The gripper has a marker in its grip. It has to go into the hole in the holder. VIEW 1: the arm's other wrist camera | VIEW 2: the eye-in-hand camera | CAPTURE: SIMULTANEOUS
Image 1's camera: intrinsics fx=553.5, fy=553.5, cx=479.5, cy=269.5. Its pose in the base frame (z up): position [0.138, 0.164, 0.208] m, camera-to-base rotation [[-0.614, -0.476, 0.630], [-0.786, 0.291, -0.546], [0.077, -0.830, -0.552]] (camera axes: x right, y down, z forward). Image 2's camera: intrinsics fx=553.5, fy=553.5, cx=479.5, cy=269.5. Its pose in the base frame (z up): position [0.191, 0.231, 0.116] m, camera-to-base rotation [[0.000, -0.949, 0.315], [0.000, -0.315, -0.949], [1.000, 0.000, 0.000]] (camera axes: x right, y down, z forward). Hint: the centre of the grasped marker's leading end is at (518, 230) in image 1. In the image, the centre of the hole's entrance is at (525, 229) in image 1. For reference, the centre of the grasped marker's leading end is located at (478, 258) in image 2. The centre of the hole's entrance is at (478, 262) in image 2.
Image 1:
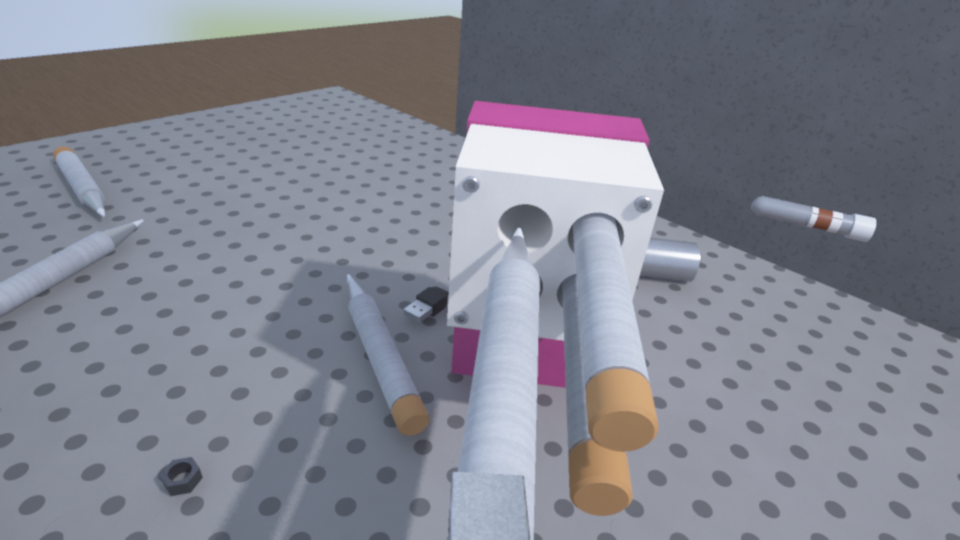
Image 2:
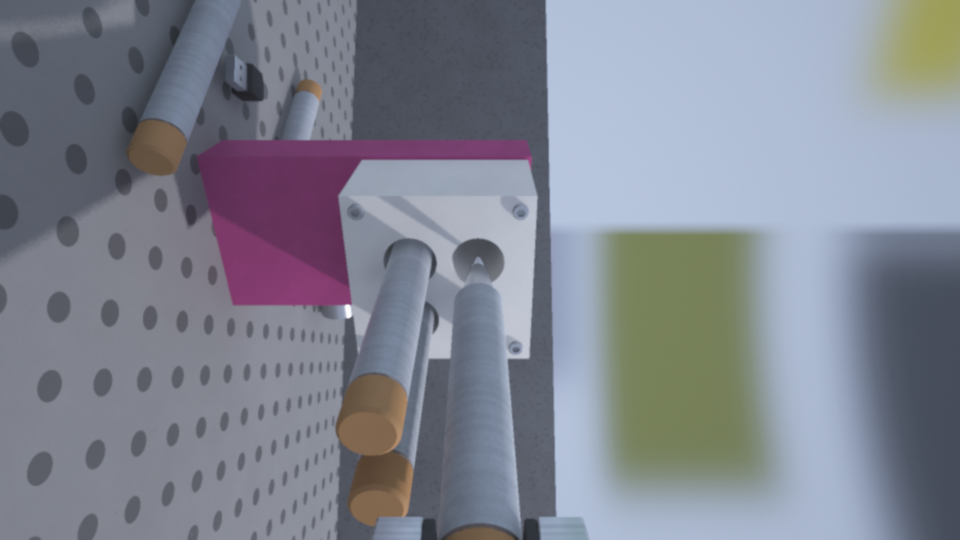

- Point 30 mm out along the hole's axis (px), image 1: (521, 276)
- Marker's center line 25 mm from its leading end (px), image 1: (515, 268)
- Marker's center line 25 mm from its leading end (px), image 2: (478, 294)
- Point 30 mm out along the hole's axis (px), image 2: (477, 305)
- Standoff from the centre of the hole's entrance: 1.3 mm
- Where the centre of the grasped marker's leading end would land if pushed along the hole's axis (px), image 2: (478, 257)
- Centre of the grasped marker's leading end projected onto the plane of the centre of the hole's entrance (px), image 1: (518, 228)

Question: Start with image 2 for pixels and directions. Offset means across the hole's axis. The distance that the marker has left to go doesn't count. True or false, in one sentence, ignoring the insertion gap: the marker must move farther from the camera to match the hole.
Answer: True, it must move farther from the camera.

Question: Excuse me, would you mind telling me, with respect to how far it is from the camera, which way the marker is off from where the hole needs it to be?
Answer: Too near the camera
